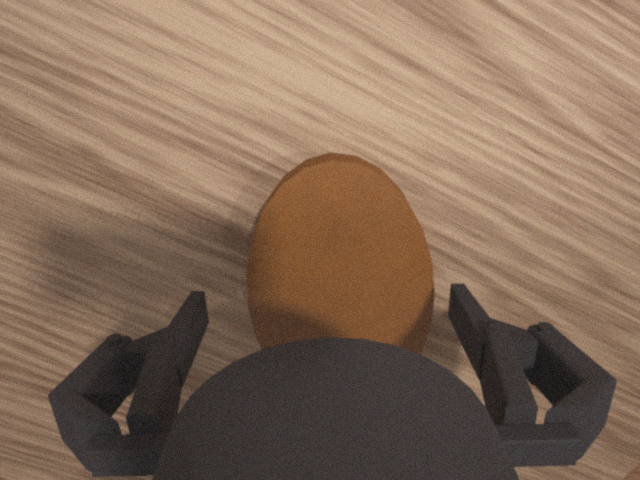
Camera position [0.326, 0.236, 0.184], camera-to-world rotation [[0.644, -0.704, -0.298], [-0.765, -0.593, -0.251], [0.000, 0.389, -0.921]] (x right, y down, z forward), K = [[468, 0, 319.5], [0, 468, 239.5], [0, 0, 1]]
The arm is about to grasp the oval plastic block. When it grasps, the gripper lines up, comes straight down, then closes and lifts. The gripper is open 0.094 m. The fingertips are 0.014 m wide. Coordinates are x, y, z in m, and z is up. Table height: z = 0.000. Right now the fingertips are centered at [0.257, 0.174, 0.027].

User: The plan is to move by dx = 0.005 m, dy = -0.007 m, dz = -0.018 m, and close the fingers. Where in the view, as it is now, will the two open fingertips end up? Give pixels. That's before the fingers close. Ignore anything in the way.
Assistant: [236, 286] and [457, 279]

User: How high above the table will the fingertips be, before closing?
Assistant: 0.009 m

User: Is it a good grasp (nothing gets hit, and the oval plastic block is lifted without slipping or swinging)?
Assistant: Yes
